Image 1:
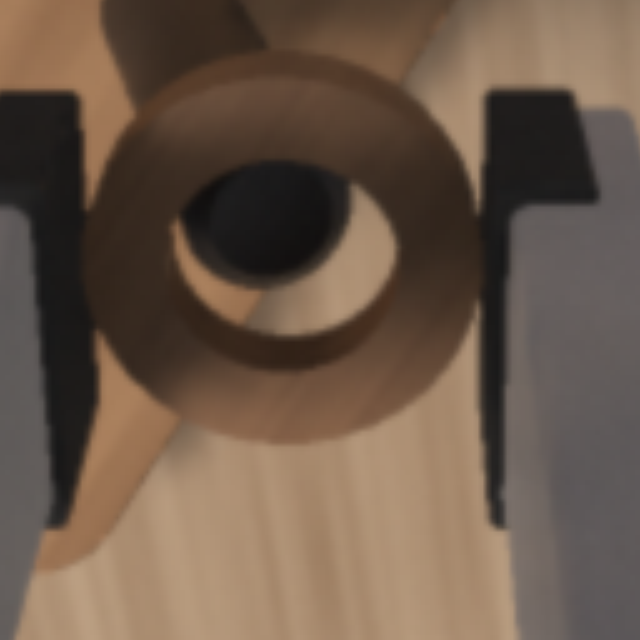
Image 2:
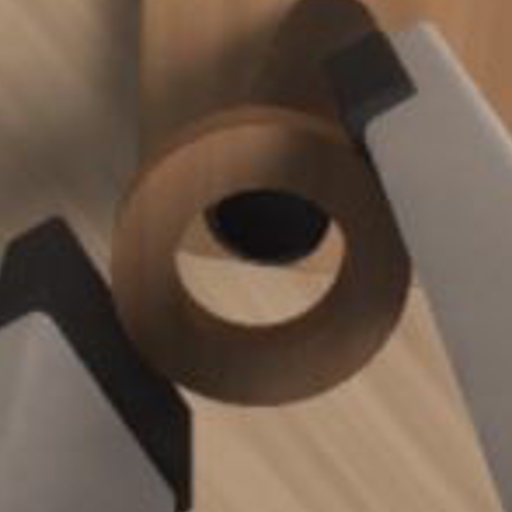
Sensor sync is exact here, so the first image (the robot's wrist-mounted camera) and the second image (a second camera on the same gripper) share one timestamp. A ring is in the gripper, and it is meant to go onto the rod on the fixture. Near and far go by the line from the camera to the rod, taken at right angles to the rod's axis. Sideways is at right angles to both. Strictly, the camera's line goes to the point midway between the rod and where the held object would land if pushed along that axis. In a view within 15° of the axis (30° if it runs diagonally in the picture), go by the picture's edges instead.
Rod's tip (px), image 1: [272, 219]
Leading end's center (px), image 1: [285, 233]
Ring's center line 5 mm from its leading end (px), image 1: [282, 260]
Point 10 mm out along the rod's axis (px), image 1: [298, 272]
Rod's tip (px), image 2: [263, 217]
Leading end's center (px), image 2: [258, 247]
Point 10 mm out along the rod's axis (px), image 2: [245, 263]
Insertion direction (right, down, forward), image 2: [0.24, -0.48, 0.85]
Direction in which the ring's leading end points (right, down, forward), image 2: [0.02, -0.38, 0.92]
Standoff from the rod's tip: 0.0049 m
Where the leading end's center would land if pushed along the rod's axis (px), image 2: [267, 225]
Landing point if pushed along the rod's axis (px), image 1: [272, 208]
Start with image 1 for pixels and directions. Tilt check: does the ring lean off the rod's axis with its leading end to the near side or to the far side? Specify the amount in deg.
Far side, 6°
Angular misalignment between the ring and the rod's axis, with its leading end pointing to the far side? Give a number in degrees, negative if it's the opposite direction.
6
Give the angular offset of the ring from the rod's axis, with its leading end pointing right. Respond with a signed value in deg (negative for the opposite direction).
13
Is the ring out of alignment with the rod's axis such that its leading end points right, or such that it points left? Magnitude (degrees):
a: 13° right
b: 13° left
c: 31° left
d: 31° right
a
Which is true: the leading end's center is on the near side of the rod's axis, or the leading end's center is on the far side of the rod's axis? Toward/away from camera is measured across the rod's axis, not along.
Near side
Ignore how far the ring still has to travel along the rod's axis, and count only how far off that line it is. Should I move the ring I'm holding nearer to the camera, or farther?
I should move it farther.
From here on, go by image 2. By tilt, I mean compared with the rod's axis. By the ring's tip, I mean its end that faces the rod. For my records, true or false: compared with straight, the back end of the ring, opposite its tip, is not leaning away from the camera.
True
